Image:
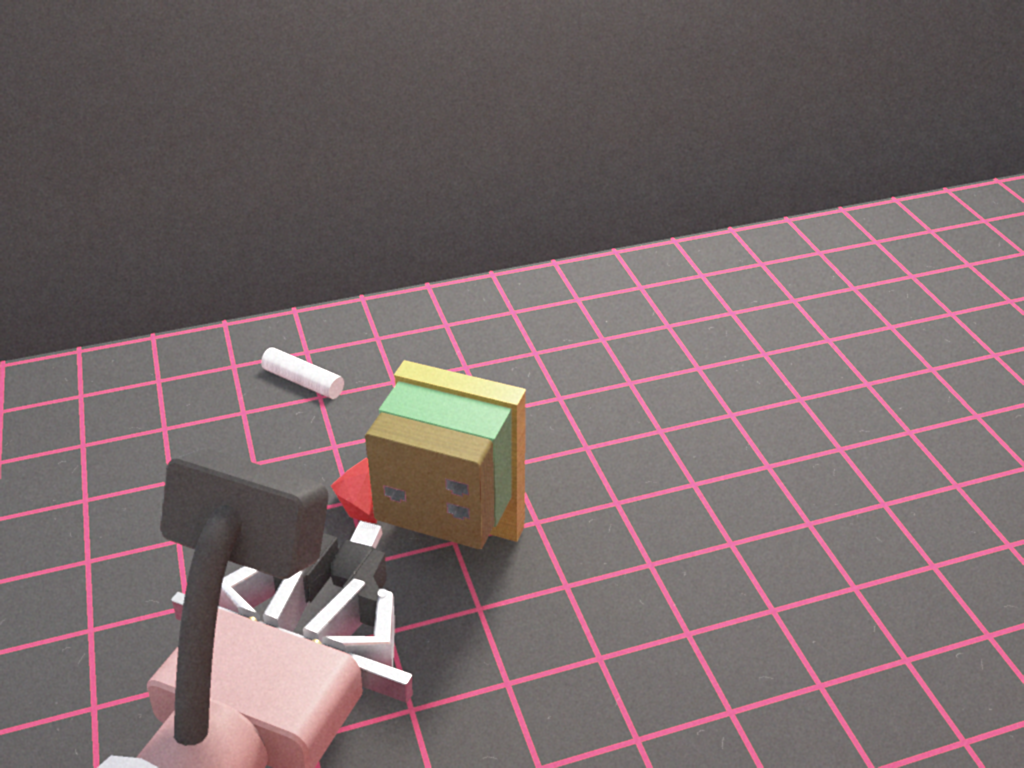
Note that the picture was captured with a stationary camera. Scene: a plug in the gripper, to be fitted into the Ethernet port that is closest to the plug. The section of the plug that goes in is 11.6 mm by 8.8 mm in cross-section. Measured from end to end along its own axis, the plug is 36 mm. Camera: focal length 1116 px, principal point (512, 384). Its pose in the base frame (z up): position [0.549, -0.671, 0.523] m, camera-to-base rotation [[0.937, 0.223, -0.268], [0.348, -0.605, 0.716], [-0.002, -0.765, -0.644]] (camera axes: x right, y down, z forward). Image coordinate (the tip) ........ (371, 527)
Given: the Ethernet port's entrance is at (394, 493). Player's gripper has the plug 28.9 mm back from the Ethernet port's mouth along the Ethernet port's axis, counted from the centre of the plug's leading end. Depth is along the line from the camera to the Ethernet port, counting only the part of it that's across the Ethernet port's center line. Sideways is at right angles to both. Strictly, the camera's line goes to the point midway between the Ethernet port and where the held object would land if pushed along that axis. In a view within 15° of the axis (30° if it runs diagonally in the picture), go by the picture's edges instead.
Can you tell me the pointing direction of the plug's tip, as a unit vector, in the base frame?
[-0.05, 0.99, 0.11]
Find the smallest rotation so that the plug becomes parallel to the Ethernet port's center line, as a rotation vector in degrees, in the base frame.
[-6, 0, -3]
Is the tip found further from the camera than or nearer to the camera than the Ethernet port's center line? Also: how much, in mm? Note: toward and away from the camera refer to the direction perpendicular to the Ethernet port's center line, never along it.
nearer, 2 mm
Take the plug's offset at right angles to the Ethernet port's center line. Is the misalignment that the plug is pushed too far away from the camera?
No
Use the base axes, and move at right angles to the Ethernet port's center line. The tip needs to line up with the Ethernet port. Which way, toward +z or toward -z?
-z
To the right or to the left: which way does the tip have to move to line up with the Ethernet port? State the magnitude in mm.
right, 1 mm
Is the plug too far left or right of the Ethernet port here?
left
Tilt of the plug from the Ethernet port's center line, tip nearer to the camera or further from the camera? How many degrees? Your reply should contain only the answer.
nearer, 4.4°
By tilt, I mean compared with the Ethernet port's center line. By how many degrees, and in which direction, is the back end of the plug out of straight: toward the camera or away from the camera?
4.4°, away from the camera
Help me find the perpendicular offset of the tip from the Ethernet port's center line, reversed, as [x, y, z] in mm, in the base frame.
[-0.1, 0.0, -2.4]
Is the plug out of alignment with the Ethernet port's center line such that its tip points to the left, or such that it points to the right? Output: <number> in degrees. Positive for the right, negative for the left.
-5.2
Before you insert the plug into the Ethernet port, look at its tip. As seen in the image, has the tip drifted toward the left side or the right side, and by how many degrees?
The left side, 5.2 degrees
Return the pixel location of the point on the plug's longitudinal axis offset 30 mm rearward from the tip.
(348, 573)
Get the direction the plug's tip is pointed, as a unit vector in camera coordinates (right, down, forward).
[0.30, -0.69, 0.65]
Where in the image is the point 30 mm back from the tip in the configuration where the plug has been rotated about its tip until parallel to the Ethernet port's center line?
(345, 568)
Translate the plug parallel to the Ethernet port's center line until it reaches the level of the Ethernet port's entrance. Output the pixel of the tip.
(394, 490)
